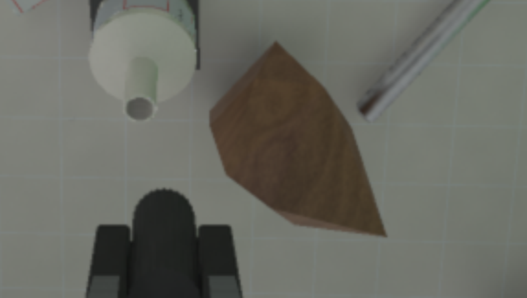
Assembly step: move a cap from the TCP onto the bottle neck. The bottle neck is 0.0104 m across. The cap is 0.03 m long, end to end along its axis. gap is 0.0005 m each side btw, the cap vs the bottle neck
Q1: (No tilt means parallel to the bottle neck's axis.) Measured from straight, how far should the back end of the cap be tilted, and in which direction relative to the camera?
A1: 17°, away from the camera
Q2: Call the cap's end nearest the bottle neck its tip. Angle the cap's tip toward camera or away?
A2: toward
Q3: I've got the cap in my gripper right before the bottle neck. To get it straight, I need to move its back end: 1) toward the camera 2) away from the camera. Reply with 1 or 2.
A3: 2
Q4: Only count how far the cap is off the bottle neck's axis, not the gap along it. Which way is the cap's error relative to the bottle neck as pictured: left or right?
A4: Right
